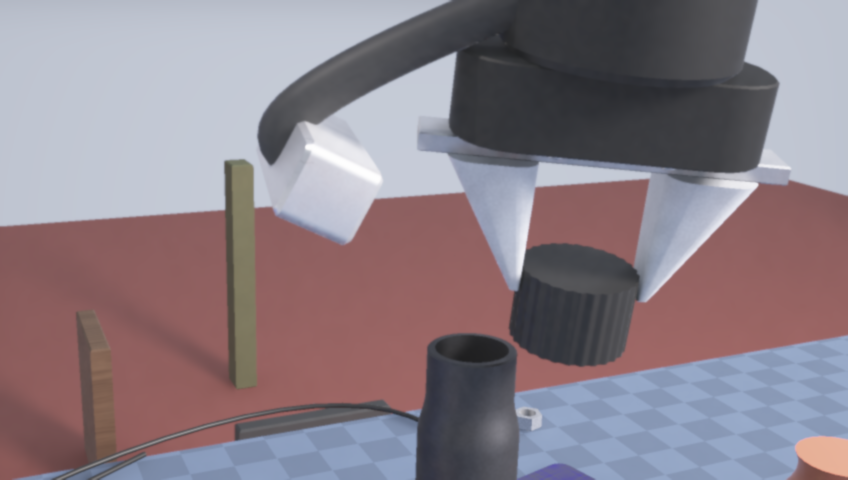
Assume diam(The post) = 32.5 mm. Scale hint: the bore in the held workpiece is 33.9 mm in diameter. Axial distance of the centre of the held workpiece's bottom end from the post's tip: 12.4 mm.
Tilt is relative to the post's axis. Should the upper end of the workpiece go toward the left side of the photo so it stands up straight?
Yes
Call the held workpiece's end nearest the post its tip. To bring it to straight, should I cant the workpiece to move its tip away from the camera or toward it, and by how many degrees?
Tip toward the camera, 7°
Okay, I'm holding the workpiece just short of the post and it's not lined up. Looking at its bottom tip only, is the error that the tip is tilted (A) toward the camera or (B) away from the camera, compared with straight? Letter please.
B
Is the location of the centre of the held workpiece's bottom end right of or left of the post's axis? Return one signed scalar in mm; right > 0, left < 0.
+32.4
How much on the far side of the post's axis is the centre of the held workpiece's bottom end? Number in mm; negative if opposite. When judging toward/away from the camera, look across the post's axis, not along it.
-14.2
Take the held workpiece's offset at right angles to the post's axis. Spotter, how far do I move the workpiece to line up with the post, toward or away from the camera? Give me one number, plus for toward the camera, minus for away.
-14.2 mm
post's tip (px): [472, 348]
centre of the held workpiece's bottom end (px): [566, 336]
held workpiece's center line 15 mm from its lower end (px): [573, 297]
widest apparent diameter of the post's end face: 87 px
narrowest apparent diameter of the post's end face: 32 px
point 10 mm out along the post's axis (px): [473, 322]
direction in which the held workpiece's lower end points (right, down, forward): [-0.10, 0.91, 0.39]
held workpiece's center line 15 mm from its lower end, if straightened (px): [569, 294]
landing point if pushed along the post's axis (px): [564, 370]
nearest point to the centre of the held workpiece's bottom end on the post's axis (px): [473, 315]
